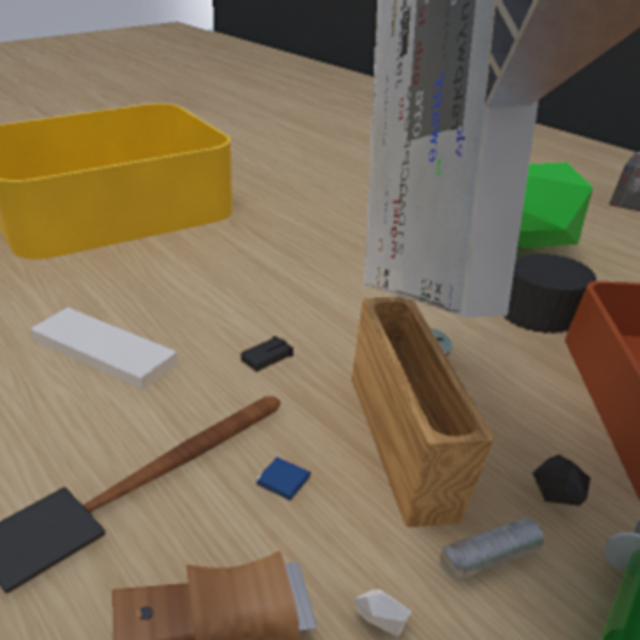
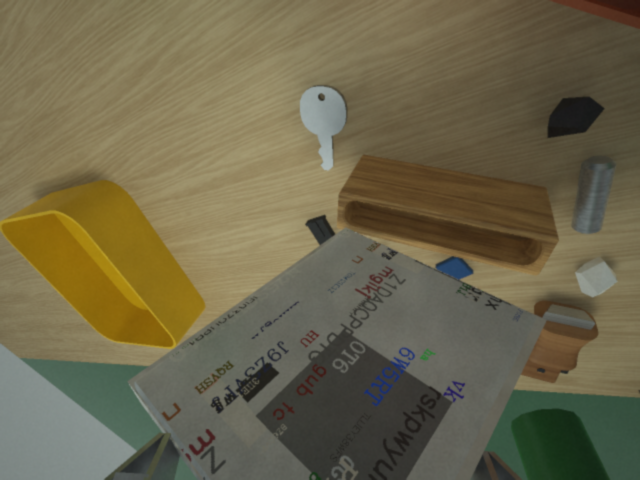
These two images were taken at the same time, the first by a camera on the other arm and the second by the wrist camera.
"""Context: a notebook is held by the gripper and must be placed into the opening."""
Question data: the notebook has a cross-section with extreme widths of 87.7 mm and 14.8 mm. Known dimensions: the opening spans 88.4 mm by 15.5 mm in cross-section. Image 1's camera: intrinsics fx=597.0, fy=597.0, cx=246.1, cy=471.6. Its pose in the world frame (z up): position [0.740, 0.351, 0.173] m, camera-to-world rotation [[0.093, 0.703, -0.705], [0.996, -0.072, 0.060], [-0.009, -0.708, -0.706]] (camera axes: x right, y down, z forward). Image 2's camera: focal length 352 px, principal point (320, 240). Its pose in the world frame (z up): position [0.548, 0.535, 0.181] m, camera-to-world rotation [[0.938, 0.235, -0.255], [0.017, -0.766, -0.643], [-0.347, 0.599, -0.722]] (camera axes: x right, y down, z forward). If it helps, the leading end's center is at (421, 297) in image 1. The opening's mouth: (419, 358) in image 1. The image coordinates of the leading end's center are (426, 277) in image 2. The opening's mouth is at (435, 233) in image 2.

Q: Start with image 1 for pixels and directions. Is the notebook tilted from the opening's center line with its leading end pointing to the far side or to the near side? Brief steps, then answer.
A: If it were straight, the notebook would be seen about 62° from end-on
It's seen about 83° from end-on
Its rear end leans 83 - 62 = 21° to the far side, so its leading end points to the near side
So: Near side
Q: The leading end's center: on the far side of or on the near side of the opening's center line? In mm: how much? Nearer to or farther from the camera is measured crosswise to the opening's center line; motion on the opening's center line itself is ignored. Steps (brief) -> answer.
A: Image 1: leading end at (421, 297), opening at (419, 358)
Image 2: leading end at (426, 277), opening at (435, 233)
Let g be the gap along the axis, d the offset away from image 1's camera, and s the offset to the right in image 1
s ≈ -4.0 mm
In image 1 it looks 20.8 mm out along the axis: 0.84 g + 0.54 d + 0.01 s = 20.8
In image 2 it looks -0.3 mm across the axis (right is positive): -0.88 d + 0.47 s = -0.3
Solving: g = 26.0 mm, d = -1.8 mm
So: Near side, 1.8 mm
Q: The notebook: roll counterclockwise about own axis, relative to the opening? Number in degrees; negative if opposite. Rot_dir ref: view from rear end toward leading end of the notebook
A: 4
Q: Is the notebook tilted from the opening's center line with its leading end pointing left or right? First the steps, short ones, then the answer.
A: Leading end at (421, 297)
50 mm back along its center line: (435, 134)
If it were straight, that would be at (455, 140)
The difference has a component of 22.0 px left
At about 3.38 px/mm, that's 22.0 / 3.38 = 6.5 mm
Its rear end leans asin(6.5 / 50) = 7° that way, so its leading end points right
So: Right
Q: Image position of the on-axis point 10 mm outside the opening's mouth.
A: (424, 335)
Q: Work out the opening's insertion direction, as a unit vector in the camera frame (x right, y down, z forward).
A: [0.01, 0.71, 0.71]
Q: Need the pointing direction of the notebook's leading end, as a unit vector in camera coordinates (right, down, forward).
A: [0.03, 0.92, 0.40]
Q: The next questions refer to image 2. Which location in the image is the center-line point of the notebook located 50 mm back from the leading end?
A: (353, 355)
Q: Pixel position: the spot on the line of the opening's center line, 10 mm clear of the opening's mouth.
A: (432, 246)
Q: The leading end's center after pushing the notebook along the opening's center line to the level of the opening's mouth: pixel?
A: (433, 240)
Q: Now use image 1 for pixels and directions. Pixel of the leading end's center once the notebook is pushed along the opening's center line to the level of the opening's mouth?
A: (408, 358)
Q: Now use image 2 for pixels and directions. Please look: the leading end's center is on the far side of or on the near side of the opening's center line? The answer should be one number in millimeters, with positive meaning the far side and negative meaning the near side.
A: 4.3
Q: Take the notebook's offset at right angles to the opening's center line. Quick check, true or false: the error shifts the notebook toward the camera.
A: False
